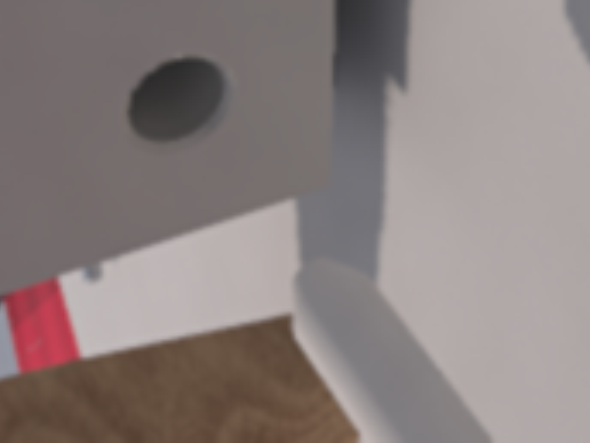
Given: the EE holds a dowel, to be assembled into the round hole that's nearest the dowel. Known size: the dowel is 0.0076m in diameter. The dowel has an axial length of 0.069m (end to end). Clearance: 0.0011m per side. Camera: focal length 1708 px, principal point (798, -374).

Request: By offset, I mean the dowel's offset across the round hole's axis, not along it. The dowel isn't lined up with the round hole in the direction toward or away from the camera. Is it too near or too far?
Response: Too far

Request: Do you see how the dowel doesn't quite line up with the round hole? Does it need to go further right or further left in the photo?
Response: It needs to go further left.

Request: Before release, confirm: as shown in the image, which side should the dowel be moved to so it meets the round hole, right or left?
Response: Left

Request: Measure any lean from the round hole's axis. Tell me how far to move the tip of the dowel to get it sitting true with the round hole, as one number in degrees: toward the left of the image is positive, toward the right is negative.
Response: -2°

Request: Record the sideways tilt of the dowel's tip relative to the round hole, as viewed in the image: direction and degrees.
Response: Left, 2°
